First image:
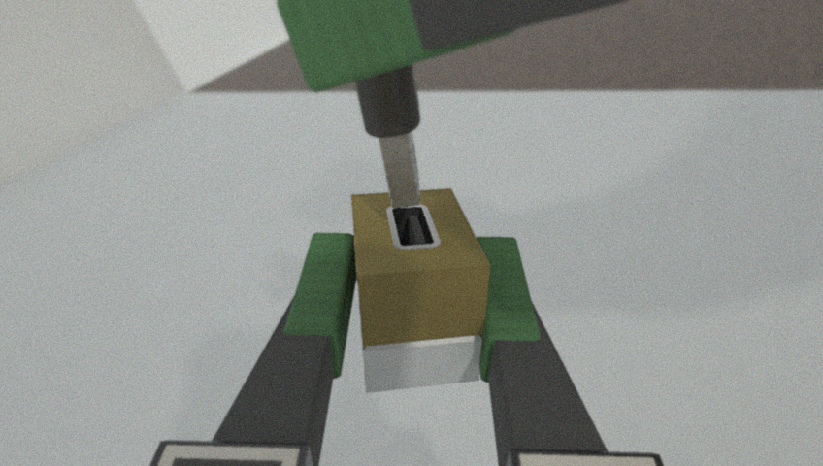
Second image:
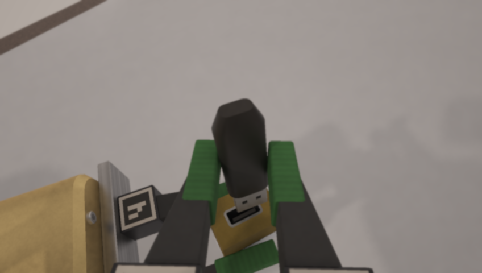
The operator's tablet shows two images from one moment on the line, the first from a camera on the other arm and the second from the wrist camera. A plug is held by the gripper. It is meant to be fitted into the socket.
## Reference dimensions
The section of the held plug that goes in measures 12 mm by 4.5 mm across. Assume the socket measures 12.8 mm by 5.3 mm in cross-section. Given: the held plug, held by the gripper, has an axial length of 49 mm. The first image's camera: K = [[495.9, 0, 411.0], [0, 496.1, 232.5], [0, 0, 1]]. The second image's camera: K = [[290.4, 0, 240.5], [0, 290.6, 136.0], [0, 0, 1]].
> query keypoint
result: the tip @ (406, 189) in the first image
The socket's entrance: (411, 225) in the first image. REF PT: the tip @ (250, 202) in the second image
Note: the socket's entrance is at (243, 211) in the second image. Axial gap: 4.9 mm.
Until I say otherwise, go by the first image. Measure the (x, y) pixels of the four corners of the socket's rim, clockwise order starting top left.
(391, 208), (421, 206), (434, 243), (400, 246)

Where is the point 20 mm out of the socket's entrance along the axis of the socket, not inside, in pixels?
(411, 102)

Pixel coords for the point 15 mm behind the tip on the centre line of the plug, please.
(390, 99)

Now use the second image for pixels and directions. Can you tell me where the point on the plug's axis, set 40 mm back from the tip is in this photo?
(239, 131)

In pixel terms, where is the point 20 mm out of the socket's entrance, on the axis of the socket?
(243, 190)

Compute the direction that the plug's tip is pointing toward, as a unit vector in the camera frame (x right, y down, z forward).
[0.11, 0.67, 0.74]

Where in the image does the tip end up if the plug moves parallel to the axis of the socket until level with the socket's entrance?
(250, 207)

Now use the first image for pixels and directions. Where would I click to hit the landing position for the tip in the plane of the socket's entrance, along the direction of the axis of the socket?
(406, 215)

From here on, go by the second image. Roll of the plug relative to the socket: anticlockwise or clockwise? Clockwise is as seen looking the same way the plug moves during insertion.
Clockwise

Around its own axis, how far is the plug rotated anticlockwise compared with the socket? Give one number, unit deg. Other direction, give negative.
-7

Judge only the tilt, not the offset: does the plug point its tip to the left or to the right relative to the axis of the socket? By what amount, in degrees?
Right, 6°

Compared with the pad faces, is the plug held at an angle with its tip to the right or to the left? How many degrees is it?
Right, 6°

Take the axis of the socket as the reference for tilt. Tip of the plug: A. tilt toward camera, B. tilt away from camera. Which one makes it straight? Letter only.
B

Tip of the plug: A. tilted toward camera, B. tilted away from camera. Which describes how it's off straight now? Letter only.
A

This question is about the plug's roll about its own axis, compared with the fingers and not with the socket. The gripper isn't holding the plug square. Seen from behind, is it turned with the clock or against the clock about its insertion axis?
It's turned against the clock.

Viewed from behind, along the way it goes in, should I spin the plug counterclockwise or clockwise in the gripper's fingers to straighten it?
clockwise

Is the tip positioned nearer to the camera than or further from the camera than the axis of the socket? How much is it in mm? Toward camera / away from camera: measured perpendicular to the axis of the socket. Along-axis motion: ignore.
Further, 2.1 mm

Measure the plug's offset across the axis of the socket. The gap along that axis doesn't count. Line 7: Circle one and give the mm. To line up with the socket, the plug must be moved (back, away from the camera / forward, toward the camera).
Forward, toward the camera, 2.1 mm

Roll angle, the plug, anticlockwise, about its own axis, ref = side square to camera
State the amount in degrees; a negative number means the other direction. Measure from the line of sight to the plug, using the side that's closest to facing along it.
12

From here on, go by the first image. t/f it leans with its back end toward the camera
true

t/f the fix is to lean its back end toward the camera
false
